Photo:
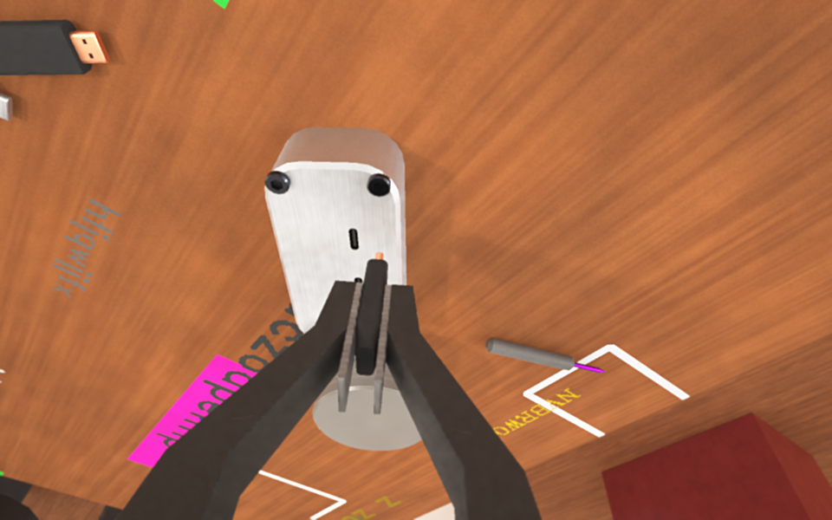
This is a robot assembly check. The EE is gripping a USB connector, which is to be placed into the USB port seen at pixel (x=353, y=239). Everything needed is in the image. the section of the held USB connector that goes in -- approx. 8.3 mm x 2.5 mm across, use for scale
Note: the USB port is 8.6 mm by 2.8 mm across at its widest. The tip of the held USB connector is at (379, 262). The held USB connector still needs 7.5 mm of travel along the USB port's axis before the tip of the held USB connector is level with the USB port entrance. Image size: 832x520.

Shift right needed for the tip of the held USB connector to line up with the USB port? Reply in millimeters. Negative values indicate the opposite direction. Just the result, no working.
-8.7

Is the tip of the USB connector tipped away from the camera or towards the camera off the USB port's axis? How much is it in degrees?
away, 7°

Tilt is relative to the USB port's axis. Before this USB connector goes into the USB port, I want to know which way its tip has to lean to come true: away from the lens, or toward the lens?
Toward the lens

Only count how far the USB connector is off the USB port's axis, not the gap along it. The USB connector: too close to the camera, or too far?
Too far

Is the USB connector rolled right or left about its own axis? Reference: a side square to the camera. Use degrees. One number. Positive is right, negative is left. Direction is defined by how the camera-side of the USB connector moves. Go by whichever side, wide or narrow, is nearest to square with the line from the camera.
-5

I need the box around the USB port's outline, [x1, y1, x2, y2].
[348, 228, 359, 250]

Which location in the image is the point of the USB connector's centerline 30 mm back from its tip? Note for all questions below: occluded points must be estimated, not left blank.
(369, 333)

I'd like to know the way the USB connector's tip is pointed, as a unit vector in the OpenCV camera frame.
[0.02, -0.57, 0.82]

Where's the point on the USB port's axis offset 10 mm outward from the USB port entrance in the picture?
(348, 261)

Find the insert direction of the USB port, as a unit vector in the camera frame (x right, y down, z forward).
[0.04, -0.66, 0.75]

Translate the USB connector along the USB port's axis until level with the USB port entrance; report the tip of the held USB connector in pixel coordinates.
(381, 246)

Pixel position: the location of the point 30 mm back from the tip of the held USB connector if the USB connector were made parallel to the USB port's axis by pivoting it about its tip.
(367, 343)
